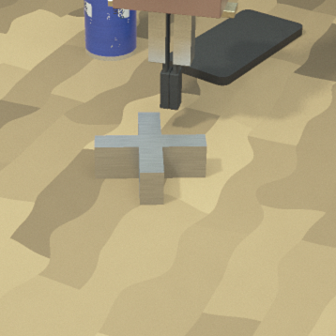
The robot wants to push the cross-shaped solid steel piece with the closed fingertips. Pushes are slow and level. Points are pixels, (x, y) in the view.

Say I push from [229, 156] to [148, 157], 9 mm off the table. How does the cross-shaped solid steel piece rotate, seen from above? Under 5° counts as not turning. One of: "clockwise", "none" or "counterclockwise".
counterclockwise
